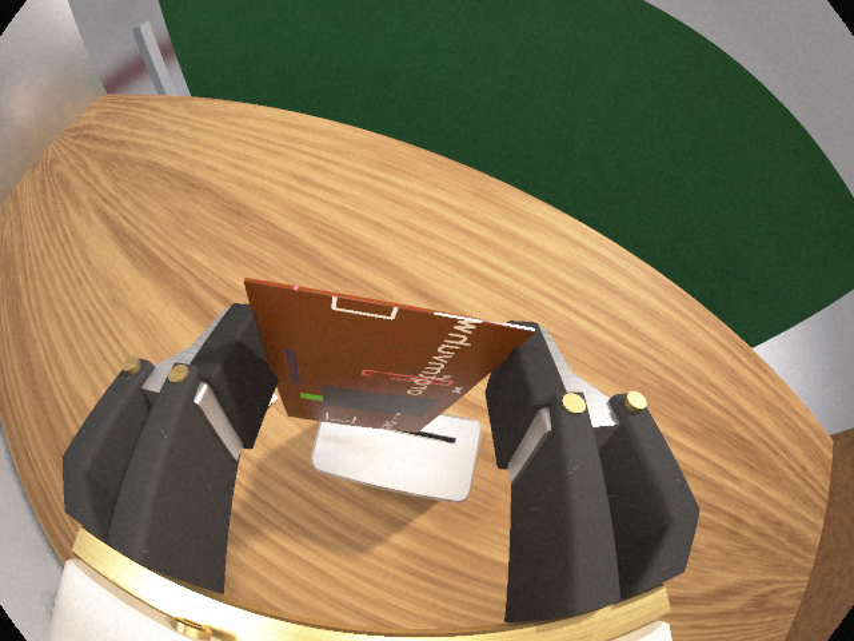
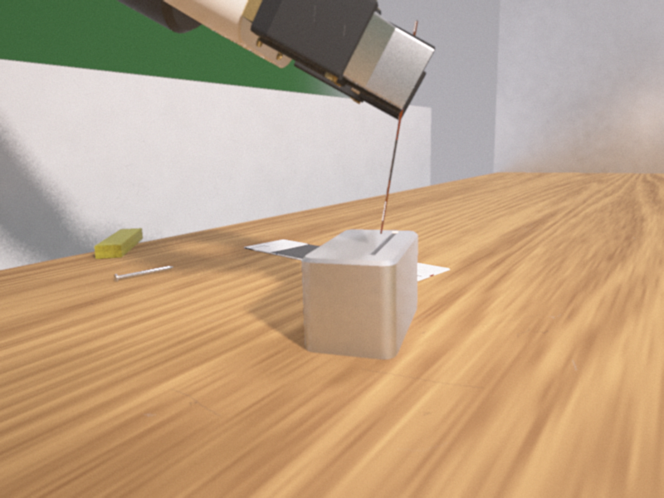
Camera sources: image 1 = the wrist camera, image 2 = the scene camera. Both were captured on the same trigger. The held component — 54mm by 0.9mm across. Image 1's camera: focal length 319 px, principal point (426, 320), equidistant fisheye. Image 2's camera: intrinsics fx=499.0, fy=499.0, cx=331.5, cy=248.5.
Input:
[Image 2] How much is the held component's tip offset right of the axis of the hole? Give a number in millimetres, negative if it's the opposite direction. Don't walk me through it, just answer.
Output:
0

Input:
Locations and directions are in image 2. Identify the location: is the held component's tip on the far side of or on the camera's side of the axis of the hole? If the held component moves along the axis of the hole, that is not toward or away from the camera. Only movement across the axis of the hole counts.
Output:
Far side

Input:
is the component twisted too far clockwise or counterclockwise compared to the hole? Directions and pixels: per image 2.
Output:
counterclockwise

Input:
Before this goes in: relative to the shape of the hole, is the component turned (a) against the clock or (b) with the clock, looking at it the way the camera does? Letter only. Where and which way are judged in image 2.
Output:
a

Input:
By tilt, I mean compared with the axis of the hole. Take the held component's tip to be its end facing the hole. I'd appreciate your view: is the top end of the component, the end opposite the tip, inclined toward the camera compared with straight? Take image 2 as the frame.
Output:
Yes

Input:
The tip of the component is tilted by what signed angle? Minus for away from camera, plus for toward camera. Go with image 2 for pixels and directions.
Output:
-13°

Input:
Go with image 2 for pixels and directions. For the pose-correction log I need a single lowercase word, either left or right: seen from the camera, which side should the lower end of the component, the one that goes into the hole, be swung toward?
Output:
right
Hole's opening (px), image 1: (393, 428)
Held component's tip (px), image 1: (353, 425)
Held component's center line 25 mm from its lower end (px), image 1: (359, 408)
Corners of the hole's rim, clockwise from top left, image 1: (334, 411), (455, 438), (454, 443), (333, 415)
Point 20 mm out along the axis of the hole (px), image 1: (392, 424)
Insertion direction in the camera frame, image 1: [-0.08, 0.40, 0.91]
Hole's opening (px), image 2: (384, 242)
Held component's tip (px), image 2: (383, 213)
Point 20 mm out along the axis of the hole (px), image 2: (384, 198)
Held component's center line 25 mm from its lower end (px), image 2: (392, 163)
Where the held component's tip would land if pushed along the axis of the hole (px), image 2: (384, 235)
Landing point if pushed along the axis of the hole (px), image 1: (357, 427)
